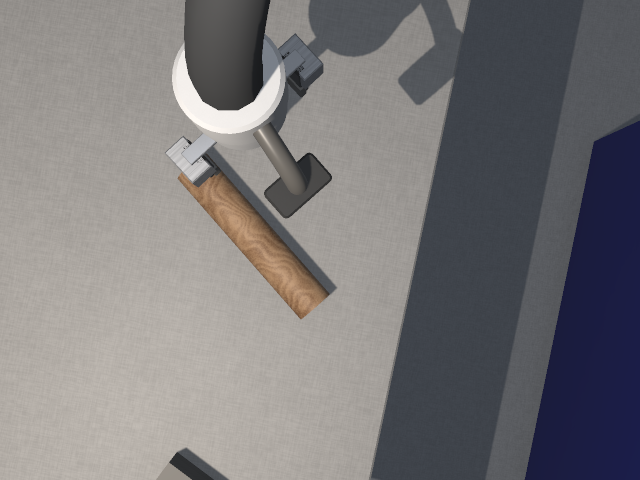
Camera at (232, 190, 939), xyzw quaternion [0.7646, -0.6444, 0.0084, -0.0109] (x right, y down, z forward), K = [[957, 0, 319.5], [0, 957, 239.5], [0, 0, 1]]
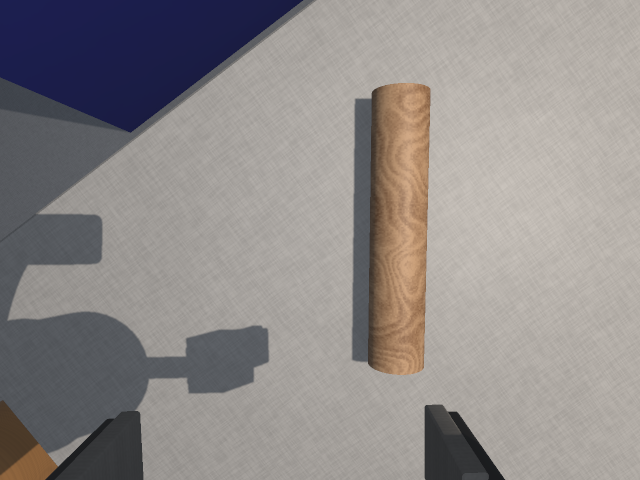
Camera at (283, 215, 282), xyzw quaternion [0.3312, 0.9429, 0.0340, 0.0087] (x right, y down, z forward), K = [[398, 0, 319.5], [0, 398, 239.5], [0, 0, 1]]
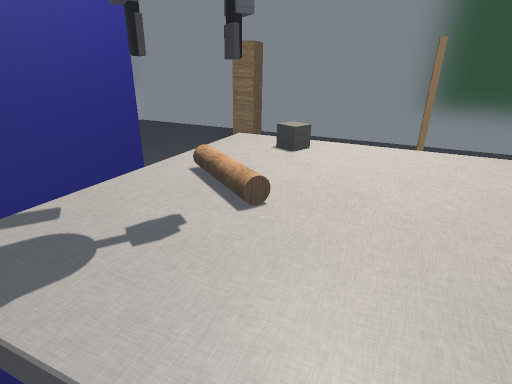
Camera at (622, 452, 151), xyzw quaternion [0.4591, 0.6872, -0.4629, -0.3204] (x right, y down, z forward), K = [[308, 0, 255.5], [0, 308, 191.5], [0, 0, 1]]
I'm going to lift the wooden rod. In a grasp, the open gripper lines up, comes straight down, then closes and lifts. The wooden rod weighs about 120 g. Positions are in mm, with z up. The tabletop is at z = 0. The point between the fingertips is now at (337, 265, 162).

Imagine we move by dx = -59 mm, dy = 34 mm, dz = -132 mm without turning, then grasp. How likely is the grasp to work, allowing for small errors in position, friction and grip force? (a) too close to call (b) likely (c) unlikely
c

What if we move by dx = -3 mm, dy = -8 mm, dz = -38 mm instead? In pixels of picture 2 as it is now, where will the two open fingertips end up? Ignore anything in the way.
(177, 374) and (393, 369)

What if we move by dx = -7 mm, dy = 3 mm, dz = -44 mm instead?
(205, 380) and (412, 376)

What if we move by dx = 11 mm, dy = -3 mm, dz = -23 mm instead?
(141, 422) and (379, 417)

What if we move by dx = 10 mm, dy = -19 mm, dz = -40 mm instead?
(137, 370) and (351, 366)

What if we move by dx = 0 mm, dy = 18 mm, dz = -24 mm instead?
(200, 445) and (435, 440)

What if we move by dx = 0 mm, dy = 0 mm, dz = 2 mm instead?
(140, 451) and (425, 445)

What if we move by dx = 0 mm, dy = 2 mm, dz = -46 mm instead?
(192, 387) and (397, 383)

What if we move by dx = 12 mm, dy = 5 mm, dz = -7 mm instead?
(134, 468) and (399, 463)
